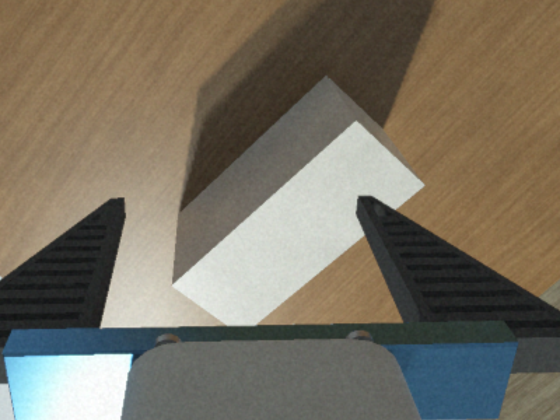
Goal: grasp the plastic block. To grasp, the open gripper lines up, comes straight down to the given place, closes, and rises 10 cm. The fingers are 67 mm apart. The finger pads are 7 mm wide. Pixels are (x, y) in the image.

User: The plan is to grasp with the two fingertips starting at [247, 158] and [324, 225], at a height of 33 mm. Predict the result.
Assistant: It's held firmly, and lifts cleanly.
